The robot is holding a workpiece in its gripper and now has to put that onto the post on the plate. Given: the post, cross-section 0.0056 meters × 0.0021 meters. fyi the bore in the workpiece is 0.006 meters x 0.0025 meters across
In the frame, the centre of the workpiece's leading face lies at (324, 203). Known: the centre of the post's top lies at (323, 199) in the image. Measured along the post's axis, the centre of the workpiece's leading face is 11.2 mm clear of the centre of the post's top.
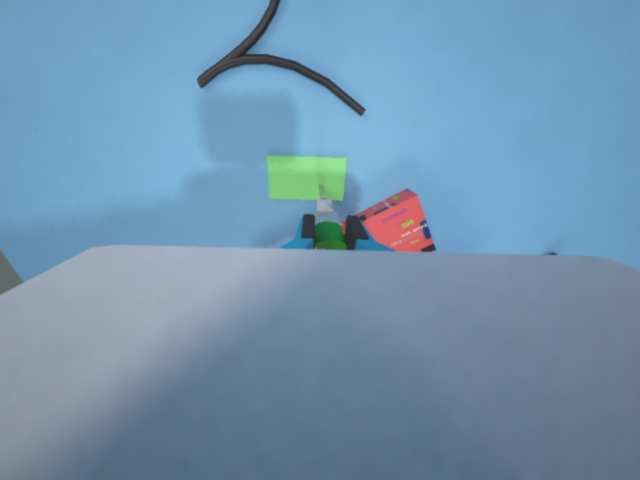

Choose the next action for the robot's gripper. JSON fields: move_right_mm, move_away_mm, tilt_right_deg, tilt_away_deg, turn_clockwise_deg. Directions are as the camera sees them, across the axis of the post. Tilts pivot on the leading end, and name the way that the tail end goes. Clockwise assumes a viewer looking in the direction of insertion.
{"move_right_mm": 0.0, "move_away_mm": 0.0, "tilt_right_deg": 0, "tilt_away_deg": 0, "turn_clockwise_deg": 0}
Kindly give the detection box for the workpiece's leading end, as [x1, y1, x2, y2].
[316, 199, 331, 208]
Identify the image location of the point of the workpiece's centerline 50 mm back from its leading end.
(328, 231)
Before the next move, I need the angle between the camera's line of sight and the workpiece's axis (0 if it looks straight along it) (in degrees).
17°
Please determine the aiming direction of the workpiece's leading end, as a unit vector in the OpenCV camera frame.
[0.00, -0.46, 0.89]
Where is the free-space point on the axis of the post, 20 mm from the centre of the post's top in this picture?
(324, 207)
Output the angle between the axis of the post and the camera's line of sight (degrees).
16°
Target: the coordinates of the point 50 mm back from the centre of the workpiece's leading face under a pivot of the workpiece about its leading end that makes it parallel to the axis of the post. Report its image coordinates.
(328, 231)
